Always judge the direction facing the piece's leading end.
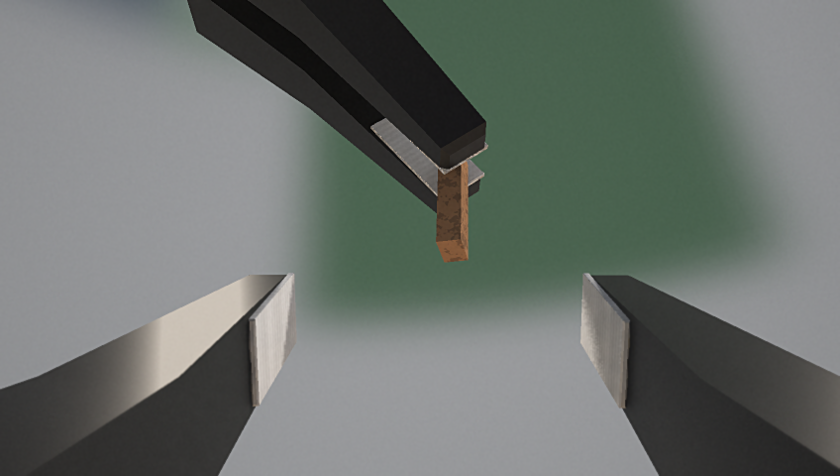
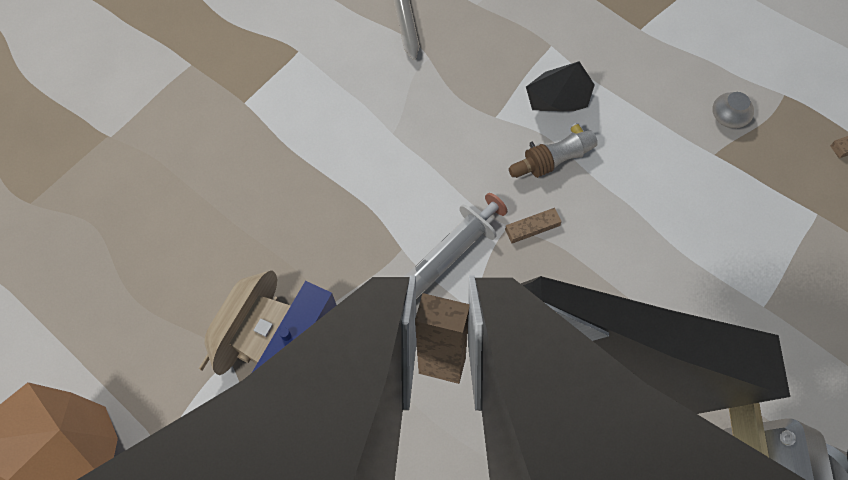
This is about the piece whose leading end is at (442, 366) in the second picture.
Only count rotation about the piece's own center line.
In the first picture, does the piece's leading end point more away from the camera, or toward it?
toward
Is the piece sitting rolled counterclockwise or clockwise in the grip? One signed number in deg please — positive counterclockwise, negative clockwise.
14
